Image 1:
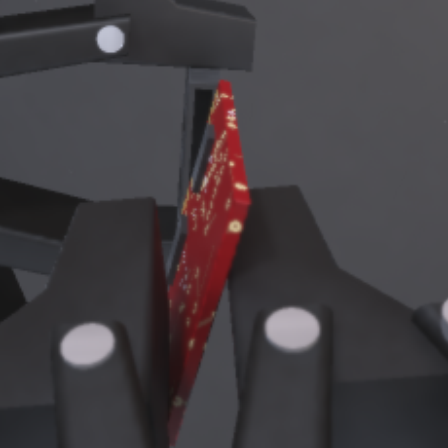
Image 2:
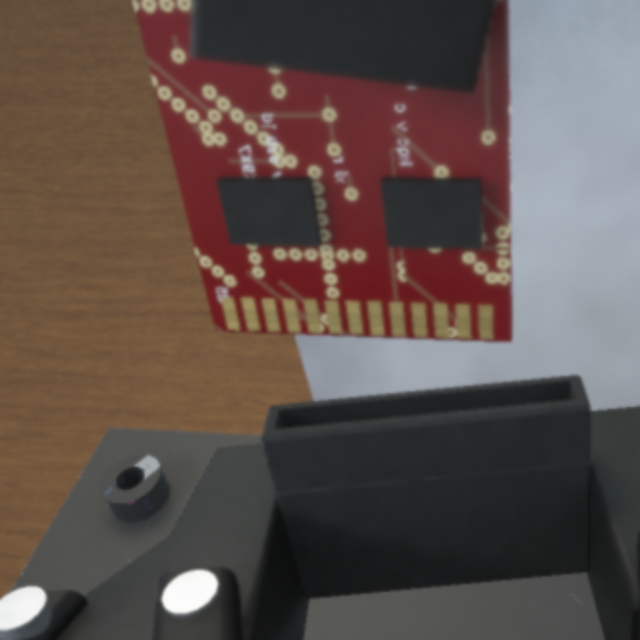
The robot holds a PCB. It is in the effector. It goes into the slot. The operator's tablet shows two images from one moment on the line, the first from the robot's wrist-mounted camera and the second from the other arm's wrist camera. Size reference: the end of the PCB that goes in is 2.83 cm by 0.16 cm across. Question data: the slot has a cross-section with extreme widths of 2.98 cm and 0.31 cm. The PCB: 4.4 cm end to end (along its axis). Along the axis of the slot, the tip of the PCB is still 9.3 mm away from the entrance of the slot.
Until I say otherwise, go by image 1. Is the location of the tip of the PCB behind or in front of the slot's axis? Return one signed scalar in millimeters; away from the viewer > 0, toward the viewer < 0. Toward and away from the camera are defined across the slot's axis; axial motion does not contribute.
-5.0
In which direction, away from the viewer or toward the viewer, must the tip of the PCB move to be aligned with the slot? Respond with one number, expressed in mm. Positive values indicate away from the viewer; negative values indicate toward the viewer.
5.0
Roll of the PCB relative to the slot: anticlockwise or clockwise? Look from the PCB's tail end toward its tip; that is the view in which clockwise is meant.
clockwise
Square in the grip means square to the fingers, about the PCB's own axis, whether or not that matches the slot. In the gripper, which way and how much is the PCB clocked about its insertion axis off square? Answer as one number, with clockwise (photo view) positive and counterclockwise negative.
20°
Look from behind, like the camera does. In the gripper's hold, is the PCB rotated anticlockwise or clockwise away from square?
It's rotated clockwise by 20 degrees.
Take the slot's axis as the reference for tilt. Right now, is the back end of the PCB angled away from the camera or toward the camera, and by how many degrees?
Away from the camera, 2 degrees
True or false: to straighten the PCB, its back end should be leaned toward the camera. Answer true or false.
true
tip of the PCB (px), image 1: [200, 166]
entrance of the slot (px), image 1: [198, 176]
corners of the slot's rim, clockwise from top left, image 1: [195, 88], [214, 89], [201, 259], [183, 258]
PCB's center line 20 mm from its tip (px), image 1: [201, 223]
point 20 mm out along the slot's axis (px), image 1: [201, 225]
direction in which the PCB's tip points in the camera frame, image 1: [0.01, -0.25, 0.97]
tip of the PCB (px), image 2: [361, 333]
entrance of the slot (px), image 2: [424, 404]
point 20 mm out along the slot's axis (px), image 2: [400, 222]
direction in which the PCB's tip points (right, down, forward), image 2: [0.06, 0.85, 0.52]
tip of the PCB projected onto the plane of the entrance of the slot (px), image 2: [374, 411]
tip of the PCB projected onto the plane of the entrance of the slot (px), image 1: [198, 147]
